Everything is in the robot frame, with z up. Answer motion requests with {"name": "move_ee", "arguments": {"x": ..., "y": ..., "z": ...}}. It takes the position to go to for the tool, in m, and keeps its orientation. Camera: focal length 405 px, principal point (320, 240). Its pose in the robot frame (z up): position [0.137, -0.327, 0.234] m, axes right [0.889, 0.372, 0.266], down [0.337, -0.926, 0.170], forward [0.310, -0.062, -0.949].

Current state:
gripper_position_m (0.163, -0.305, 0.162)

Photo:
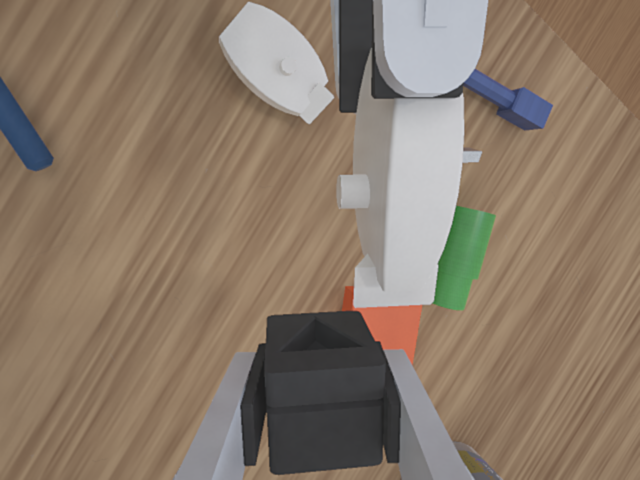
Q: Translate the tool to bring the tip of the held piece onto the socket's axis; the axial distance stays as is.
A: {"name": "move_ee", "arguments": {"x": 0.149, "y": -0.311, "z": 0.160}}
